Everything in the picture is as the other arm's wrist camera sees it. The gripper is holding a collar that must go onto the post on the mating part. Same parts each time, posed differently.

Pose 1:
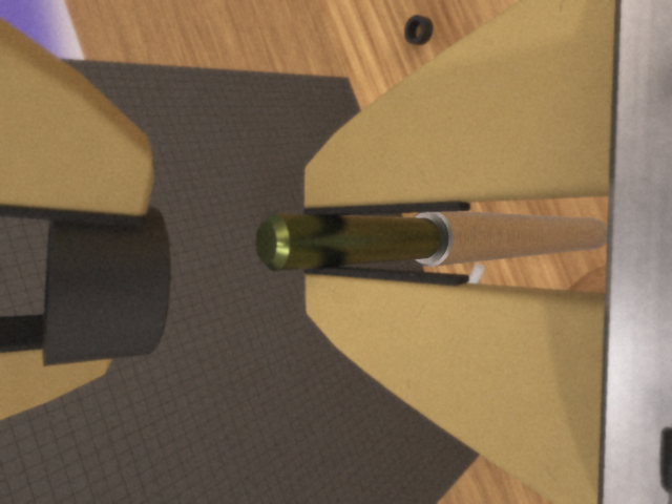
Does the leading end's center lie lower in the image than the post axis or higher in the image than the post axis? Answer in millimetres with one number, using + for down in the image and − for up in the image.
4.2
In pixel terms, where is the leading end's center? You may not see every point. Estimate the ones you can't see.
(150, 279)

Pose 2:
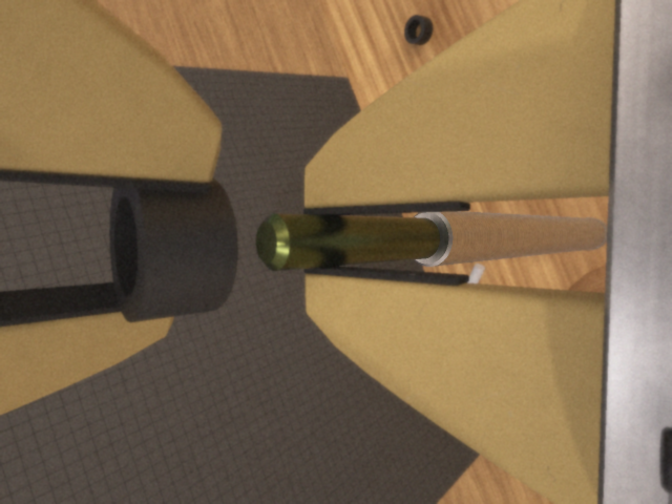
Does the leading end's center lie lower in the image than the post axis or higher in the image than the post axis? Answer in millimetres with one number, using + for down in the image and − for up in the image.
0.0
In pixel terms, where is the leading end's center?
(208, 244)

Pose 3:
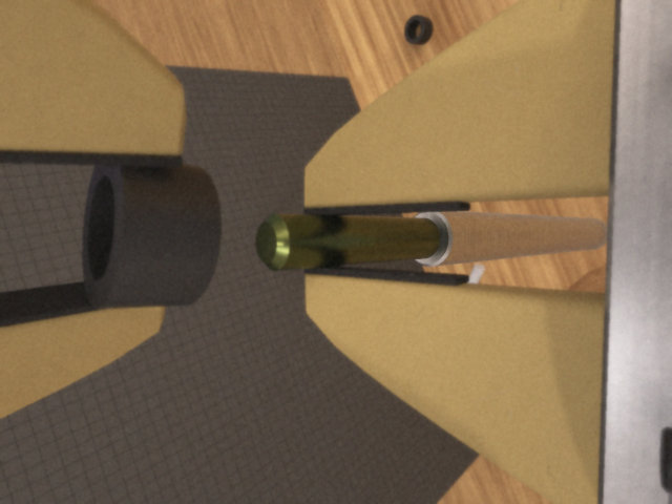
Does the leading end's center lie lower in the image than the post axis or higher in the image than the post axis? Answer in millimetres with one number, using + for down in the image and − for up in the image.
-1.2
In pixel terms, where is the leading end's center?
(189, 235)

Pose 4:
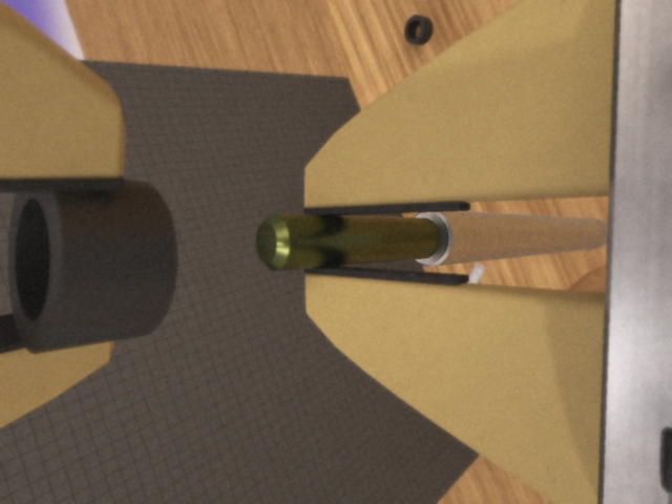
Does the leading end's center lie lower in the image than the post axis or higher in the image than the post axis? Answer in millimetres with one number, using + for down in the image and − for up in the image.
1.5
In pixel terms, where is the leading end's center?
(138, 258)

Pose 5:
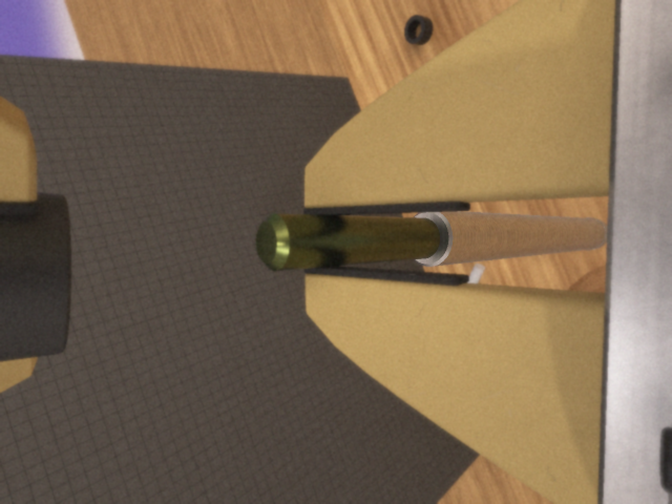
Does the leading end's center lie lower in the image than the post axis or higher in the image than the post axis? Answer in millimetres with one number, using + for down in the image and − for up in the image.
2.8
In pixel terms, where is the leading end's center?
(62, 273)

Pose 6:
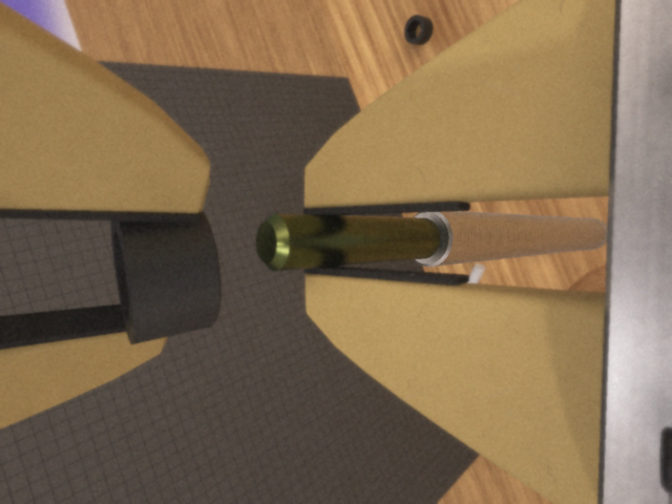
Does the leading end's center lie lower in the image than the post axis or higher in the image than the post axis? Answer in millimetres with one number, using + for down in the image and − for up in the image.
2.9
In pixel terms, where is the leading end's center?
(200, 265)

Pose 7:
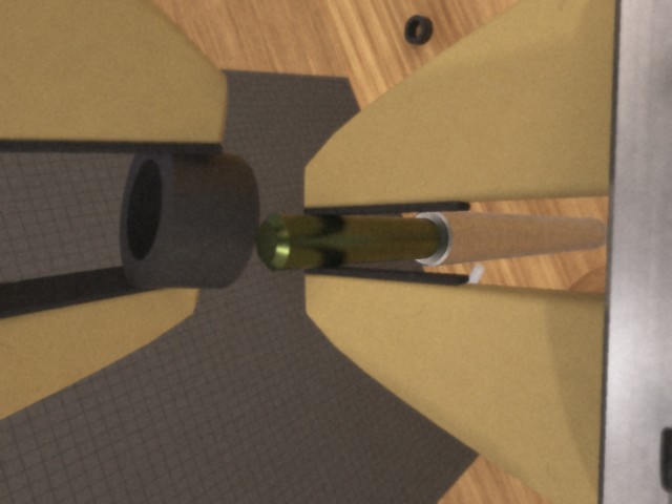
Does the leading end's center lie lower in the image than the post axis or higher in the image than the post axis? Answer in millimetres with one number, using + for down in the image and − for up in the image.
-3.0
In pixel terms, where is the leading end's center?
(223, 221)
